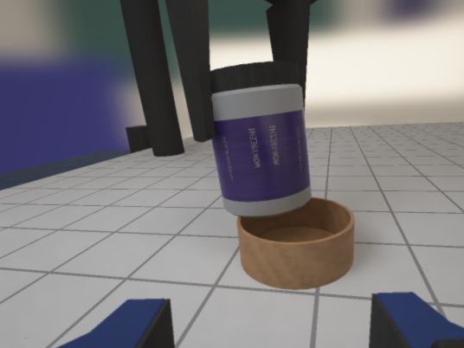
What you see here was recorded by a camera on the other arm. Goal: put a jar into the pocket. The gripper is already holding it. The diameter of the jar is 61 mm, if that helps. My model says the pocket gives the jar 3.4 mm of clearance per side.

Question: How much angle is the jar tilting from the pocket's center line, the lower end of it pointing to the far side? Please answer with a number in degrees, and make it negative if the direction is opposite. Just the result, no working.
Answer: -1

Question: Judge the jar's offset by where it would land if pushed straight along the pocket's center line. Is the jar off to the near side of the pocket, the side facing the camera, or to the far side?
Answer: far

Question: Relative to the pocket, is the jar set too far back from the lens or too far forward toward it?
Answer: Too far back from the lens, 23 mm.

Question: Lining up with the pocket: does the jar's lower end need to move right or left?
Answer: Right

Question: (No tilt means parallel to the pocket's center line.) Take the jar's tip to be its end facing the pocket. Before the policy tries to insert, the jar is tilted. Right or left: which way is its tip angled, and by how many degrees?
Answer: Right, 4 degrees
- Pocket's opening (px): (294, 215)
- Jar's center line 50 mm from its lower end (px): (258, 129)
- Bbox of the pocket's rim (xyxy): [240, 197, 350, 242]
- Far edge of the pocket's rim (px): (291, 197)
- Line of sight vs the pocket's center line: 67 degrees
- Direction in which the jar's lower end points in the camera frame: [0.12, 0.95, 0.28]
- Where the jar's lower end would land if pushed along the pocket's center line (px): (268, 204)
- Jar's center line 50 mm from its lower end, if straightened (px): (262, 129)
